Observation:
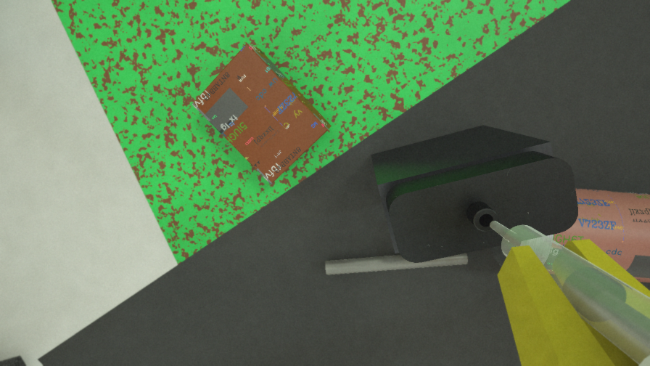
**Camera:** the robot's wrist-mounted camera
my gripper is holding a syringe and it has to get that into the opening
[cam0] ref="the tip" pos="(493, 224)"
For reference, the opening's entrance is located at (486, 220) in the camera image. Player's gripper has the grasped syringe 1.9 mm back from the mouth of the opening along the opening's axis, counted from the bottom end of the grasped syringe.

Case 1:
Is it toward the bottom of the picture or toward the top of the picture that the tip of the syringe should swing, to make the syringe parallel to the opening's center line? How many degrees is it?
1° down
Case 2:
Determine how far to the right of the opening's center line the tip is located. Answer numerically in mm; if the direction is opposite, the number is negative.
2.0
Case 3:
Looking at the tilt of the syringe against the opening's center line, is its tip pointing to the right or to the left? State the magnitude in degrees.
9° left
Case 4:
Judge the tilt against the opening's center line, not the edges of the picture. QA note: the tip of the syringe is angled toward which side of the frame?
Left
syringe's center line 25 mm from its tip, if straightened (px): (525, 254)
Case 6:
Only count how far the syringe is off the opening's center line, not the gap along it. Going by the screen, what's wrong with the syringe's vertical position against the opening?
It's low
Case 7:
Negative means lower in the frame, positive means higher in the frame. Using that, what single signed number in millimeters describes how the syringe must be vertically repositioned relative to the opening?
+0.8 mm
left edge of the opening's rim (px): (479, 220)
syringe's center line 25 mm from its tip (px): (538, 255)
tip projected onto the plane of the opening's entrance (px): (491, 222)
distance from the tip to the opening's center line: 2.2 mm
